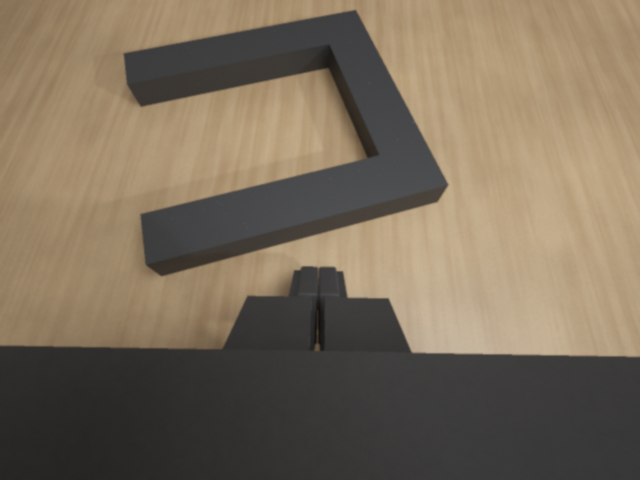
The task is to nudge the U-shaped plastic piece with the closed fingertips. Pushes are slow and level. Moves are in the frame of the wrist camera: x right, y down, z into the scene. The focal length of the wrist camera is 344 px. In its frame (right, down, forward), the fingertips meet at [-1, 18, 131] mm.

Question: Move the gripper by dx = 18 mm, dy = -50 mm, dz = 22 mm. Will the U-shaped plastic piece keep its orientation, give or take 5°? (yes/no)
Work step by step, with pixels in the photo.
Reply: The push goes from [318, 288] to [358, 169].
In the photo, it goes mostly up.
The center of mass is at [296, 118].
The push's line passes right of the center of mass.
Pushing up, right of the center of mass, turns it counterclockwise.
Answer: no
